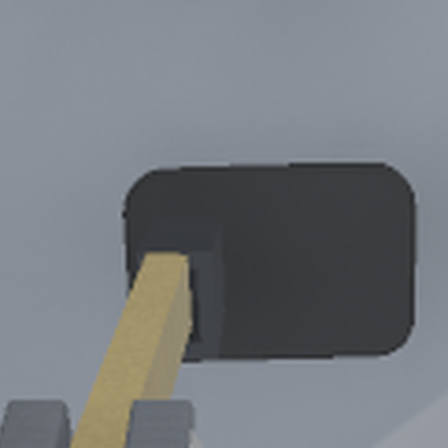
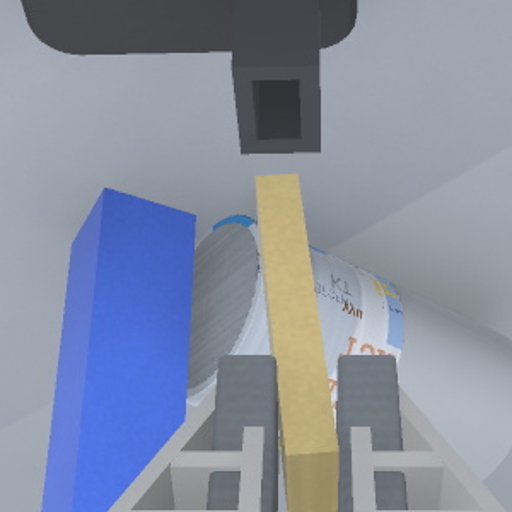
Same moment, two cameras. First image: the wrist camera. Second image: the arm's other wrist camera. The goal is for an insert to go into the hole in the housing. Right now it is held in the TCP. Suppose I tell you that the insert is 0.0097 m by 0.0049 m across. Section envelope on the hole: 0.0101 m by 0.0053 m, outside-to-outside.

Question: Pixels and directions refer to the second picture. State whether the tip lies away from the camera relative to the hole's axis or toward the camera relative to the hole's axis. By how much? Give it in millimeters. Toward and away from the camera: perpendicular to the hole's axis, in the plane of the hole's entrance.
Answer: Away, 5.3 mm
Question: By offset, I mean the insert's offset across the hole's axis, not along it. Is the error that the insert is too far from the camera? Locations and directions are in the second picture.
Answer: Yes
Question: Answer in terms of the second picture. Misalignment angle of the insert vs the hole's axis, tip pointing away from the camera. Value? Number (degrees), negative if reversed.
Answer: 15
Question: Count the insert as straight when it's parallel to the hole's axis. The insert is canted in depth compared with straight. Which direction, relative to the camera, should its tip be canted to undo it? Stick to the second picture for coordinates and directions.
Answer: Toward the camera
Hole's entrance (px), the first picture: (177, 307)
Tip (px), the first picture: (169, 289)
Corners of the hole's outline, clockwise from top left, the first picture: (154, 271), (195, 269), (199, 343), (159, 344)
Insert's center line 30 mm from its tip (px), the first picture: (117, 444)
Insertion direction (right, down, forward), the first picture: [0.01, -0.34, 0.94]
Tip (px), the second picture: (277, 208)
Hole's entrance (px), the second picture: (278, 112)
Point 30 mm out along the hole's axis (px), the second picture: (275, 324)
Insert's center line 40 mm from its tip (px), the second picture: (309, 463)
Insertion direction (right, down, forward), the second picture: [0.00, -0.88, 0.48]
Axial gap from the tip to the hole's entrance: 10.3 mm
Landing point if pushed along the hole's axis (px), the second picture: (278, 141)
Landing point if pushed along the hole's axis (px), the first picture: (176, 268)
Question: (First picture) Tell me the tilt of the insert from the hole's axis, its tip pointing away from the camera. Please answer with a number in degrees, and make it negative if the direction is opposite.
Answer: -15
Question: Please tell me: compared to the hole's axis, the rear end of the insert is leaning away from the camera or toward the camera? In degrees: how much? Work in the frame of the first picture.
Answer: Away, 15°
